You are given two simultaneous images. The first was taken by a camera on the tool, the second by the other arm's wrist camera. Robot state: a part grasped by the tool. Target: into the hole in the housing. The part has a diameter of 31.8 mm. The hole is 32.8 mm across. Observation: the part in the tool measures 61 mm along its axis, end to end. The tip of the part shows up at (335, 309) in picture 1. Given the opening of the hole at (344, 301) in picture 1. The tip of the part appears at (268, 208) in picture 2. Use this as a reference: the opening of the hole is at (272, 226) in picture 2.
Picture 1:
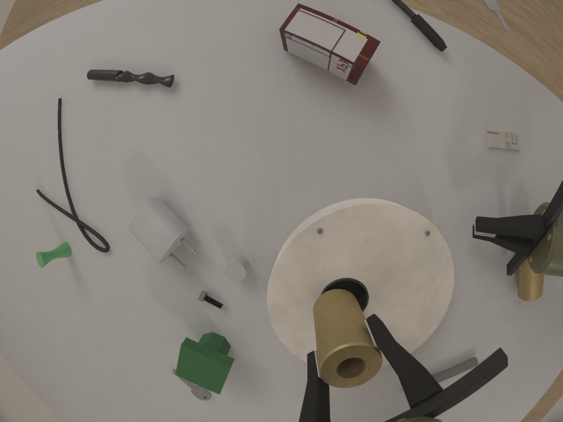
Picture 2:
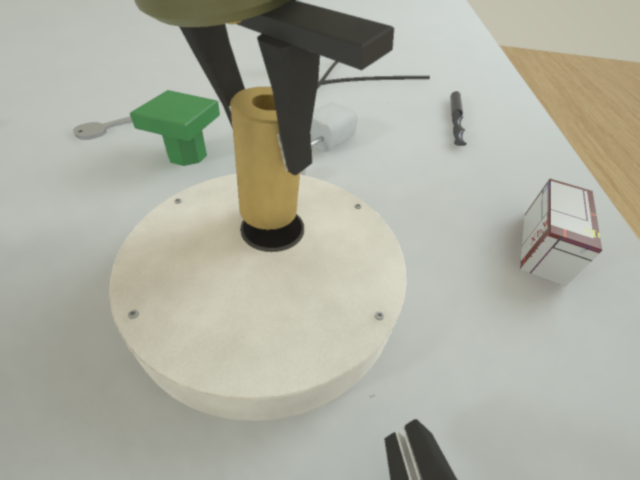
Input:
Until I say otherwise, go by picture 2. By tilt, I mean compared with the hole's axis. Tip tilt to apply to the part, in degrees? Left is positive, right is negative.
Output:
-2.2°
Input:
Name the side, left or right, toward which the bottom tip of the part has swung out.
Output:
left
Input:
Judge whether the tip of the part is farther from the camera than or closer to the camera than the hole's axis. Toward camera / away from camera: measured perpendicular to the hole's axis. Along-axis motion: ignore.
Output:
Farther
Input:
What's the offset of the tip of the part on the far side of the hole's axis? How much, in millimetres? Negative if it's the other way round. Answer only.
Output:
7.0
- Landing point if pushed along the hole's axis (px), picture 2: (268, 218)
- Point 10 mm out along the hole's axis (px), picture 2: (272, 213)
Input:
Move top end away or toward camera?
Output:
away
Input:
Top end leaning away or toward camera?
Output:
toward
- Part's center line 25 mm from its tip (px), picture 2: (268, 171)
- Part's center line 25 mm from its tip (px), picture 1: (341, 329)
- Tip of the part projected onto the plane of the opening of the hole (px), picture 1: (335, 304)
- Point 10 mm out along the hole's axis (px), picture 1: (346, 308)
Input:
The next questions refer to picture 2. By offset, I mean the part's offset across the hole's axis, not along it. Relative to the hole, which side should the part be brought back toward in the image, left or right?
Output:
Right
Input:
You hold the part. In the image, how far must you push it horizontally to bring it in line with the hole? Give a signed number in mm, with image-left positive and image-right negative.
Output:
-2.0 mm
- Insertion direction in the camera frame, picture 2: [-0.06, 0.69, 0.72]
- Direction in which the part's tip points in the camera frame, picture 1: [0.07, -0.12, 0.99]
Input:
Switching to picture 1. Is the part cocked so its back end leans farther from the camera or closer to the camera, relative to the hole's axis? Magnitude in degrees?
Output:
1.6° closer
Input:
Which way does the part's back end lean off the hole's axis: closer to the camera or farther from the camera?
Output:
Closer
